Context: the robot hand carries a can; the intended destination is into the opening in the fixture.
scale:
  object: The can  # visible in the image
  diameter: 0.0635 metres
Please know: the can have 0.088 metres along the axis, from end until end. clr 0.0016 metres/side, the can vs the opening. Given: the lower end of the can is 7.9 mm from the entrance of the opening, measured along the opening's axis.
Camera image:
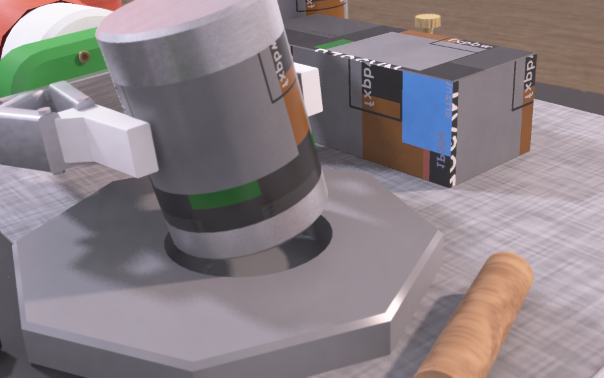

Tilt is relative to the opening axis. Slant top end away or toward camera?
away
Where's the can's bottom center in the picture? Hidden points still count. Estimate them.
(250, 215)
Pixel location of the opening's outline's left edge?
(164, 242)
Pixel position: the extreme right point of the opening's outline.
(331, 228)
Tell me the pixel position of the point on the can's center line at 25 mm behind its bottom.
(233, 160)
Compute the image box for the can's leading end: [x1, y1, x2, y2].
[178, 177, 323, 259]
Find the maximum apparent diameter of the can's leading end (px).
151
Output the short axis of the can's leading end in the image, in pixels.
70
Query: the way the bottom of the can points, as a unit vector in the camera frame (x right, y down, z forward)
[0.24, 0.86, 0.46]
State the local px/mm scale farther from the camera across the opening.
1.1
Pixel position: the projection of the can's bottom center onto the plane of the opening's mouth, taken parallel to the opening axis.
(252, 233)
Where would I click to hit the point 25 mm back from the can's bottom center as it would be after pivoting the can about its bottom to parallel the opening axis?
(246, 156)
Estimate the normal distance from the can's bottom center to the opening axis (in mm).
1.7
